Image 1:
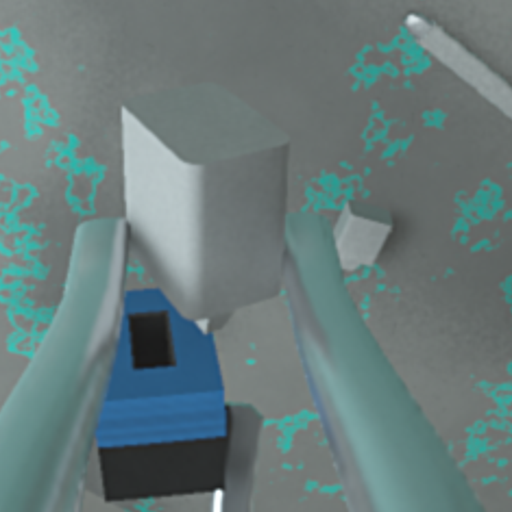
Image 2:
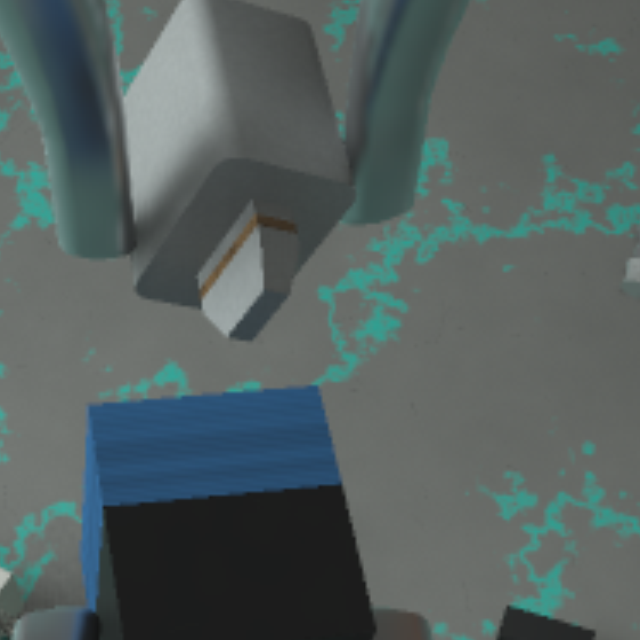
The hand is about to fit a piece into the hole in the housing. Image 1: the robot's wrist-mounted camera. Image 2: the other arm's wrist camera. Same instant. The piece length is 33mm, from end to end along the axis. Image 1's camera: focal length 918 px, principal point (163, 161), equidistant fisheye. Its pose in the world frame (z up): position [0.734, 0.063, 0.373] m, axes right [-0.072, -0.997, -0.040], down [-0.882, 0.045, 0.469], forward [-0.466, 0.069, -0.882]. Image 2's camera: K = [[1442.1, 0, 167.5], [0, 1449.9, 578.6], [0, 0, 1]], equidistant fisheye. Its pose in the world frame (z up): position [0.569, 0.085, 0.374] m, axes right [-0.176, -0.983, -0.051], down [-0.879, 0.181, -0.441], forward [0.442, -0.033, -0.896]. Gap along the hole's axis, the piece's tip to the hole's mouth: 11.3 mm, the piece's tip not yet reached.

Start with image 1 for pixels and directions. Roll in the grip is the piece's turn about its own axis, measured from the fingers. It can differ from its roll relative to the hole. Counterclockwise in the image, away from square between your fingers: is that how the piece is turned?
Yes
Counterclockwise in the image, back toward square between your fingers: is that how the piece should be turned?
No
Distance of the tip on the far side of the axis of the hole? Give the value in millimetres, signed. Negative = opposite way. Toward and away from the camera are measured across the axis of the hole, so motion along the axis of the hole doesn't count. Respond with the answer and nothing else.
-9.1
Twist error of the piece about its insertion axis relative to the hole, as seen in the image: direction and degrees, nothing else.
counterclockwise 20°
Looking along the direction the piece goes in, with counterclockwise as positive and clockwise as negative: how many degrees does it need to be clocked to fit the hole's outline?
-20°
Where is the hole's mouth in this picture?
(151, 339)
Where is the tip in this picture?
(201, 317)
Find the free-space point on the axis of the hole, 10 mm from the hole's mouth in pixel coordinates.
(147, 290)
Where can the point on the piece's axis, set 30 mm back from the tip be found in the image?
(202, 139)
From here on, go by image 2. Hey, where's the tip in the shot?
(257, 316)
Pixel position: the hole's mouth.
(190, 477)
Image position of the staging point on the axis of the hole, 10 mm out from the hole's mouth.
(174, 391)
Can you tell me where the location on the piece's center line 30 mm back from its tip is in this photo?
(213, 95)
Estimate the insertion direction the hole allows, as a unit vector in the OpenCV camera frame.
[0.15, 0.89, -0.43]
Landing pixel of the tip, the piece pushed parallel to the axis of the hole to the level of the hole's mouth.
(280, 416)
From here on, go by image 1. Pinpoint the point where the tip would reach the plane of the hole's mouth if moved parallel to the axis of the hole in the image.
(203, 372)
